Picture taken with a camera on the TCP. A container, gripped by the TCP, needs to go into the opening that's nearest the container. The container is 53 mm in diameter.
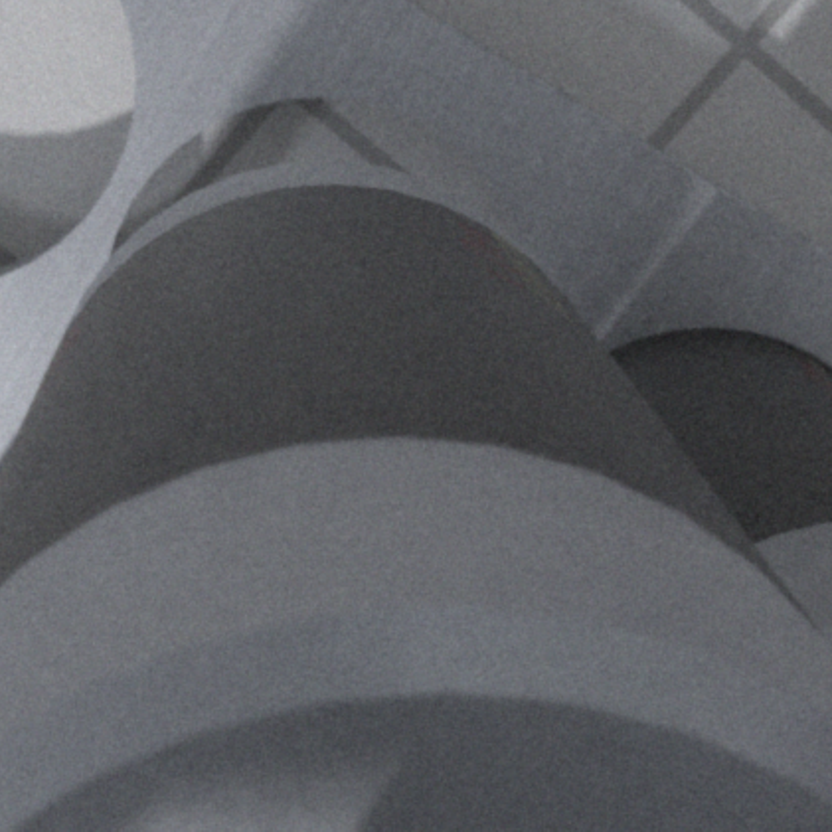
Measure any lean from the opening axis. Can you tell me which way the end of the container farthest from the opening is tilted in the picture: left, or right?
Right
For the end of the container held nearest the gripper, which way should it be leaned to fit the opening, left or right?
left
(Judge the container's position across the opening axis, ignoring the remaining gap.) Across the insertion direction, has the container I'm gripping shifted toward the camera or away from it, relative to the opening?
It has shifted toward the camera.
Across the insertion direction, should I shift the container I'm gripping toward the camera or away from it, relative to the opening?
I should shift it away from the camera.
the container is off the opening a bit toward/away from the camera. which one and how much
toward, 1.9 mm
